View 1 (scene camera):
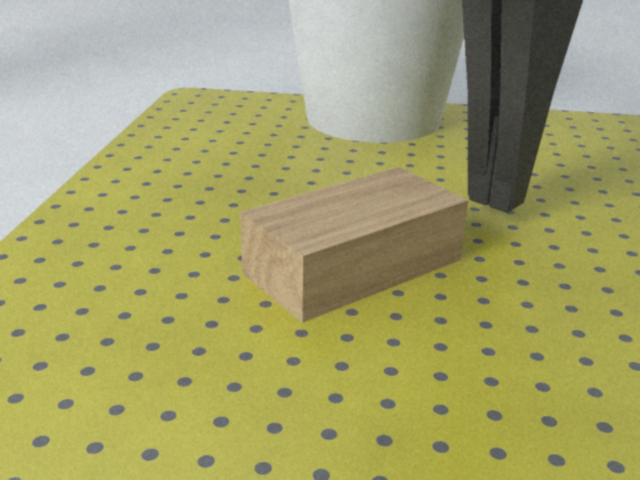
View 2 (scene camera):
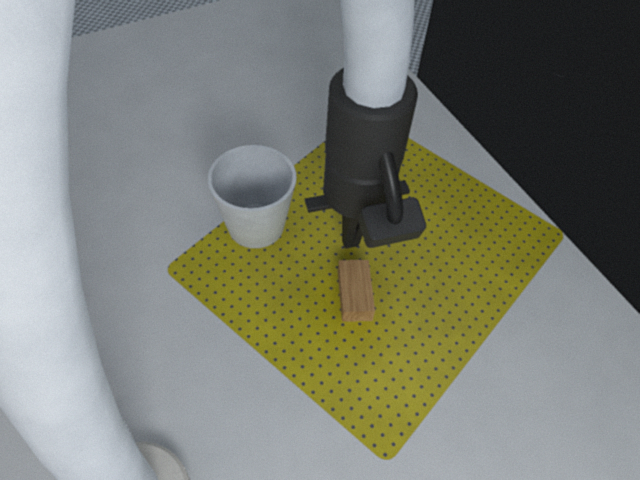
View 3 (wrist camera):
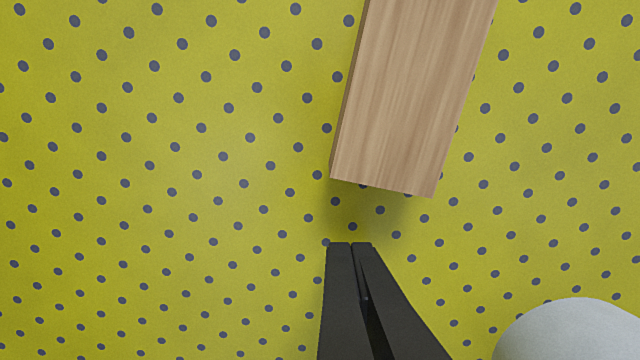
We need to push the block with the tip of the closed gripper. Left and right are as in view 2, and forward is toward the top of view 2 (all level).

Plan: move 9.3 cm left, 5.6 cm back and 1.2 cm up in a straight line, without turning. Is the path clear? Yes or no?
Yes
